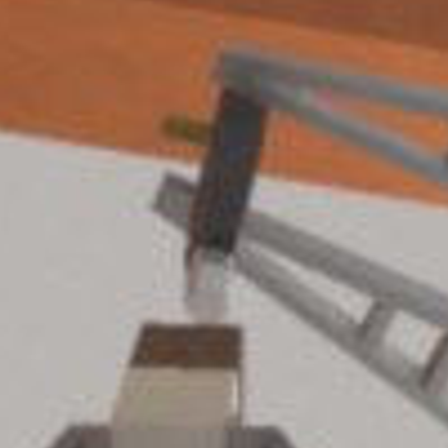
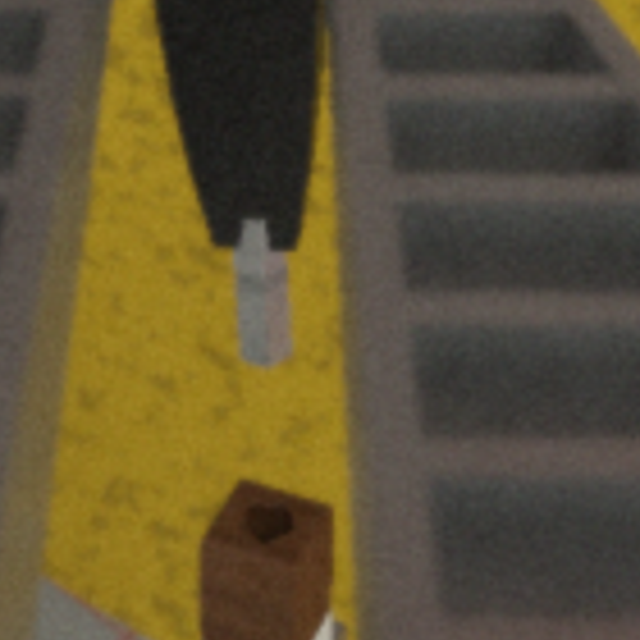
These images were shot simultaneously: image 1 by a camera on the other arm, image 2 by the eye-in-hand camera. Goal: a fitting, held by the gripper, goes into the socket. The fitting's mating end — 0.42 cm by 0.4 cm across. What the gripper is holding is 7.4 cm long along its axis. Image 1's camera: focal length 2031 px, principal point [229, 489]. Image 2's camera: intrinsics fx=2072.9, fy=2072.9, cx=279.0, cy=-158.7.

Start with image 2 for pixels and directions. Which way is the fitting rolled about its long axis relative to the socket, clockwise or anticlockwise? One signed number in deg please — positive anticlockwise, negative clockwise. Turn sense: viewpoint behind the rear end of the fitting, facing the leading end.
+13

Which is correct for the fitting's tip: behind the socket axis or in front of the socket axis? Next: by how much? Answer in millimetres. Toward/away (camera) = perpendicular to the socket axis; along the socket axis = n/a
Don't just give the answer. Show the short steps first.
Image 2: leading end at [265, 353], socket at [267, 520]
Image 1: leading end at [206, 307], socket at [193, 371]
Let g be the gap along the axis, d the offset away from image 2's camera, and s the offset to the right in image 2
s ≈ -0.3 mm
In image 2 it looks 13.0 mm out along the axis: 0.74 g + 0.68 d = 13.0
In image 1 it looks -0.2 mm across the axis (right is positive): -0.98 d - 0.19 s = -0.2
Solving: g = 17.3 mm, d = 0.3 mm
So: 0.3 mm behind

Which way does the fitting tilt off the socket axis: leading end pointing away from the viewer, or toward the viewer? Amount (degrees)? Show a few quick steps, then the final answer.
If it were straight, the fitting would be seen about 52° from end-on
It's seen about 54° from end-on
Its rear end leans 54 - 52 = 2° away from the viewer, so its leading end points toward the viewer
So: 2 deg toward

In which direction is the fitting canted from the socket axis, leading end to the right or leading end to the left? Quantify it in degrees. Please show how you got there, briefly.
Leading end at [265, 353]
30 mm back along its center line: [243, 24]
If it were straight, that would be at [267, 32]
The difference has a component of 24.1 px to the left
At about 13.16 px/mm, that's 24.1 / 13.16 = 1.8 mm
Its rear end leans asin(1.8 / 30) = 3° that way, so its leading end points to the right
So: 3 deg right
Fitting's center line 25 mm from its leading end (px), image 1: [220, 219]
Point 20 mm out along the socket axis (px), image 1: [210, 302]
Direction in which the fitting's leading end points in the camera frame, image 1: [-0.05, 0.45, -0.89]
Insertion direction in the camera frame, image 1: [-0.06, 0.38, -0.92]
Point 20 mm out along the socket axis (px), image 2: [268, 328]
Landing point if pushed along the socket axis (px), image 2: [264, 517]
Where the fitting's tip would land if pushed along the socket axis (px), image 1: [191, 368]

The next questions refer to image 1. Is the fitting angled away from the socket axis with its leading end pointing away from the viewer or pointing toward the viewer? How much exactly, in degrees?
4 deg away

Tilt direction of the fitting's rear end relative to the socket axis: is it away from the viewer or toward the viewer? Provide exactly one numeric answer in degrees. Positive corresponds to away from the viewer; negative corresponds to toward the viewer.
-4
